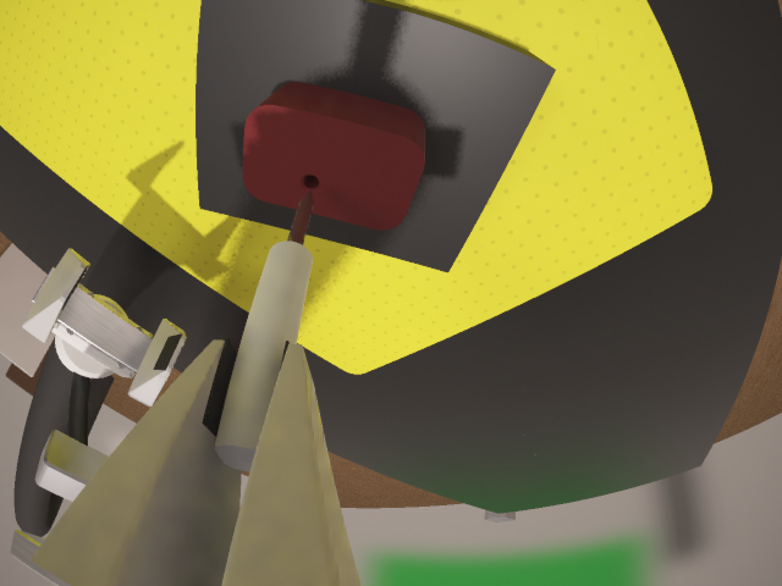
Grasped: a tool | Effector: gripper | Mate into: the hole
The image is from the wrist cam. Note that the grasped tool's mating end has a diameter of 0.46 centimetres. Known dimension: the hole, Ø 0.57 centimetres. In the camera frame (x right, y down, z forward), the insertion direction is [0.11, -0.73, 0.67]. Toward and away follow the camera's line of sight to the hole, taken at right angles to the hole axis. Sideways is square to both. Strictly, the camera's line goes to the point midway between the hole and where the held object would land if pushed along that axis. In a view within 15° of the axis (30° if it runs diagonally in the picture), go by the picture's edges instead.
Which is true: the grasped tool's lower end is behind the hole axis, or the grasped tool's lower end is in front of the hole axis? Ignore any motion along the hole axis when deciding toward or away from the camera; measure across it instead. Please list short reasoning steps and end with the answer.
Tip at (310, 191), hole at (310, 183)
Gap along the axis ≈ 8.3 mm
Pushed straight in, it lands at (316, 179)
Its miss has a component of 6.4 px toward the viewer
Scale that way ≈ 2.39 px/mm
Offset = 6.4 / 2.39 = 2.7 mm
=> in front
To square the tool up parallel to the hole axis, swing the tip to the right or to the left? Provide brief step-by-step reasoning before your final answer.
Tip at (310, 191)
50 mm back along its center line: (277, 310)
If it were straight, that would be at (258, 308)
The difference has a component of 17.7 px to the right
At about 4.32 px/mm, that's 17.7 / 4.32 = 4.1 mm
Its tail end leans asin(4.1 / 50) = 5° that way, so its tip points to the left
=> right
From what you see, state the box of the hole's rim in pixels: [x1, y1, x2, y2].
[302, 176, 318, 189]
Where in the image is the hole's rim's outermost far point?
(307, 189)
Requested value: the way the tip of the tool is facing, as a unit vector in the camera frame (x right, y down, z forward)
[0.01, -0.74, 0.67]
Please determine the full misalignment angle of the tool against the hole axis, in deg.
5°
